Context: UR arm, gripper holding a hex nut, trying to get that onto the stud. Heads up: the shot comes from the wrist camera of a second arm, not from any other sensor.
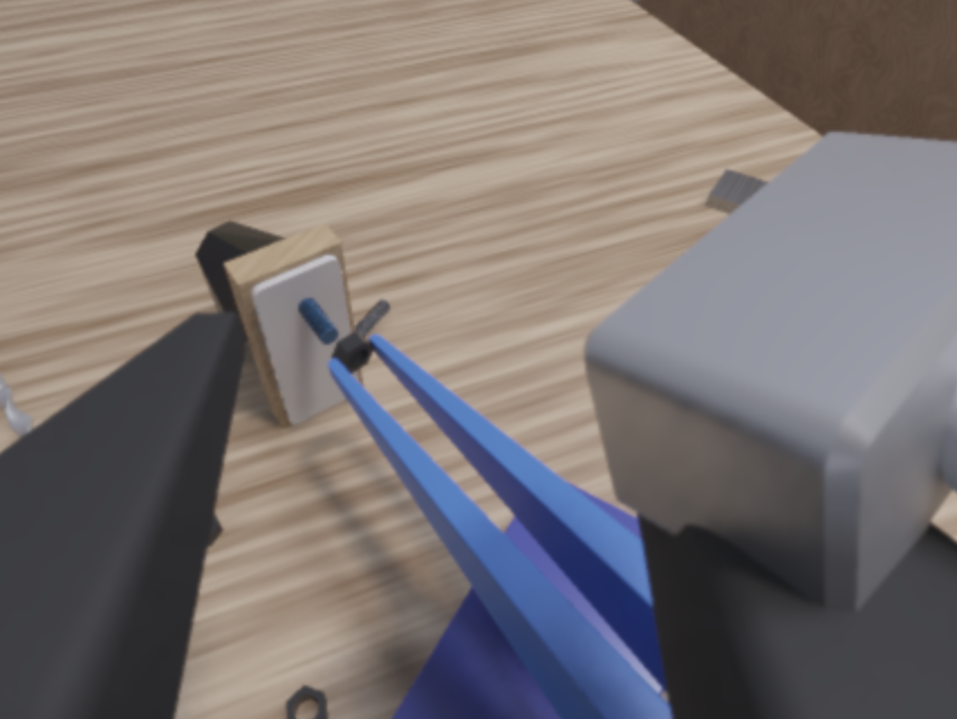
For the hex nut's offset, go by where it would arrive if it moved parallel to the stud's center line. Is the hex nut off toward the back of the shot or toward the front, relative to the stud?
Toward the front
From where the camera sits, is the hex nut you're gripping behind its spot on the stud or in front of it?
In front
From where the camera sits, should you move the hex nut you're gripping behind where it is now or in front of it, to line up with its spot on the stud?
Behind
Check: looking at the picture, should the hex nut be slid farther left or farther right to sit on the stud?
Farther left
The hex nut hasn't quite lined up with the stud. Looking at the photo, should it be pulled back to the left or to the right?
It should be pulled back to the left.
